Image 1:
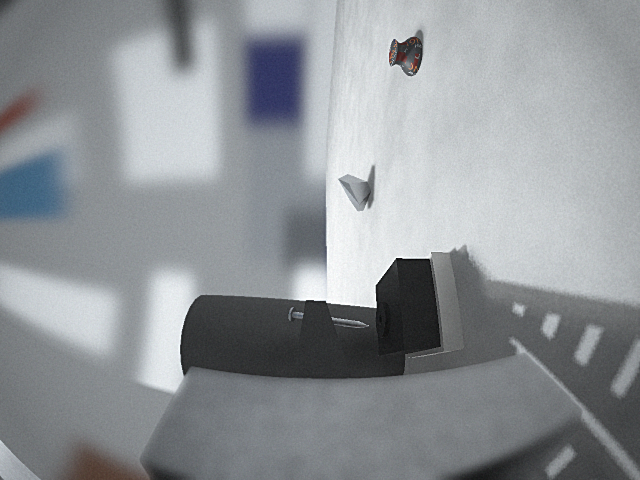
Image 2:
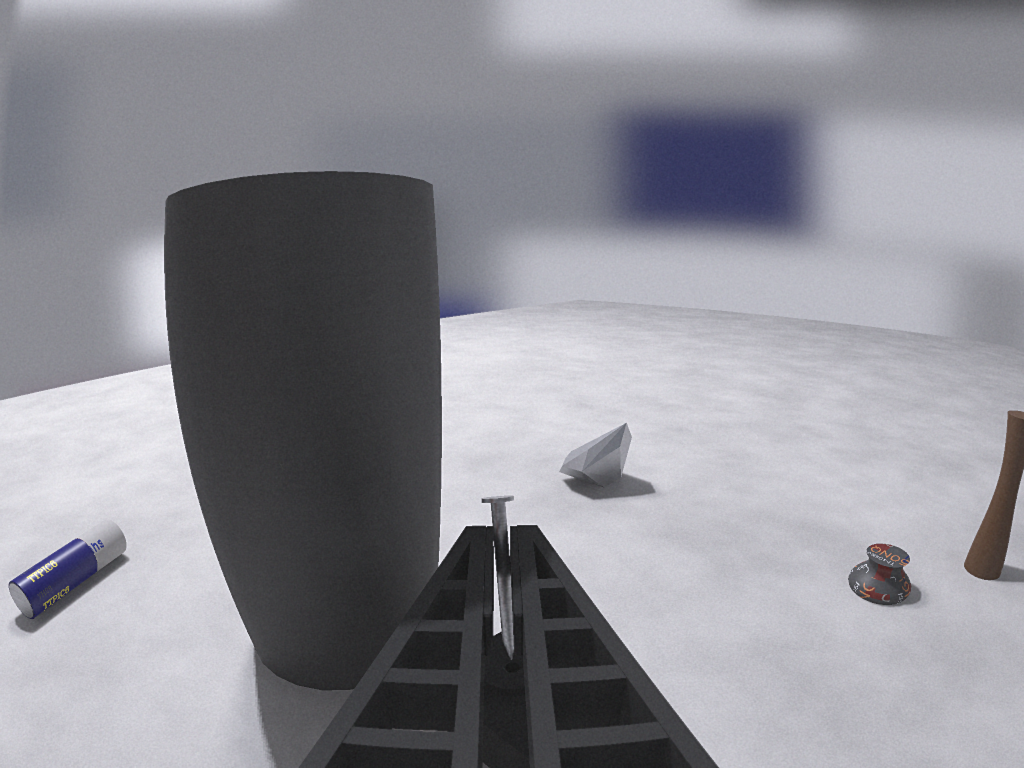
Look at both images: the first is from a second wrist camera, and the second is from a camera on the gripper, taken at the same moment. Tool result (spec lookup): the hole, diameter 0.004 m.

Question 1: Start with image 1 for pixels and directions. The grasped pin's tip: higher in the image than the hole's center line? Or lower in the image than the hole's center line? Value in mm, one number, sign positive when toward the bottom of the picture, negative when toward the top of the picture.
3
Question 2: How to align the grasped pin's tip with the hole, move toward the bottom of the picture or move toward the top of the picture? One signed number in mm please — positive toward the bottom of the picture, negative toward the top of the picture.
-3
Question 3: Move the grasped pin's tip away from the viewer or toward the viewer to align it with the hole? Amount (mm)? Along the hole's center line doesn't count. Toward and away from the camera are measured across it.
away, 4 mm
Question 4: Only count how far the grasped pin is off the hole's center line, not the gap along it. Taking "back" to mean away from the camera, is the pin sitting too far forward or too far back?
too far forward
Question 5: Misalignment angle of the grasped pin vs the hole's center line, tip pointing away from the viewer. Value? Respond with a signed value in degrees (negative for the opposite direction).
-20
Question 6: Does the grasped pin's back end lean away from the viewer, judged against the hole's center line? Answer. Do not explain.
yes
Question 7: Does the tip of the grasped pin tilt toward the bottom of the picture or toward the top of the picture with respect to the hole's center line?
down
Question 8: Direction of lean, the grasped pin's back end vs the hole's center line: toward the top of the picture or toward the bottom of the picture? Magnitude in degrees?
up, 8°
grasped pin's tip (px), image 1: (368,326)
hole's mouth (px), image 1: (380,319)
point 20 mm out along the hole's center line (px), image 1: (340,320)
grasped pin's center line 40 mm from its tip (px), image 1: (292,314)
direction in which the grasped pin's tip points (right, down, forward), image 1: [0.94, 0.05, -0.34]
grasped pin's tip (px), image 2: (511,659)
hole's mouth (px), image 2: (512,665)
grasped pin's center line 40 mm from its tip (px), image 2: (497,498)
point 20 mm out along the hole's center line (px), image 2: (512,605)
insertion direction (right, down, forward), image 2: [0.01, 0.97, 0.23]
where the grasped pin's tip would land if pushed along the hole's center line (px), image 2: (511,678)
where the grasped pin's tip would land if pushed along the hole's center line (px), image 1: (382,325)
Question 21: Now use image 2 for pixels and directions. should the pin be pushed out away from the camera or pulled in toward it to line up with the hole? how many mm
pushed out away from the camera, 5 mm
